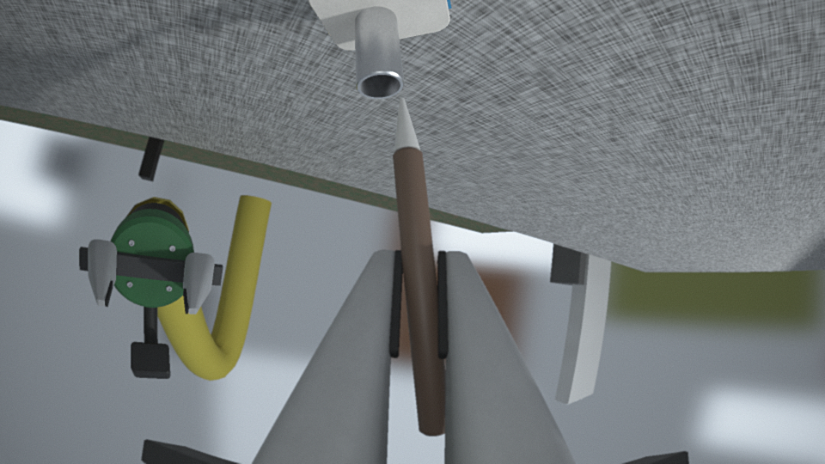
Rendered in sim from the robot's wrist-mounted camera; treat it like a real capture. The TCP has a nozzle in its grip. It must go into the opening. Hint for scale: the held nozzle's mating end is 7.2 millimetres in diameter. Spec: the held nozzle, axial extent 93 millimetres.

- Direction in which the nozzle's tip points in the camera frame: [-0.09, -0.98, 0.19]
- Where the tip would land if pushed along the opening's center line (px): x=399, y=75
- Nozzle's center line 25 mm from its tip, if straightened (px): x=409, y=177
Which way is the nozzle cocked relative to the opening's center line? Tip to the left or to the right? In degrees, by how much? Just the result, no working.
0 degrees
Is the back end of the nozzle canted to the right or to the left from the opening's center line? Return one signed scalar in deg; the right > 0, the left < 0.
0
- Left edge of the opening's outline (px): x=360, y=88
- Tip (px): x=401, y=99
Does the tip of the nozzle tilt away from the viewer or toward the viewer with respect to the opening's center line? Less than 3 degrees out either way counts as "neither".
neither
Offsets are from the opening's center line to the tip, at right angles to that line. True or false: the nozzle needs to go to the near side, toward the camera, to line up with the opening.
False
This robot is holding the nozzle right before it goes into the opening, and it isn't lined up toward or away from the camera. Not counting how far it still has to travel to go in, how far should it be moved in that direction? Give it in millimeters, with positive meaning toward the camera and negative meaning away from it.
-5.3 mm
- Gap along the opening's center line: 9.1 mm
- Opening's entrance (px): x=380, y=86
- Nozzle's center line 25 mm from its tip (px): x=409, y=177
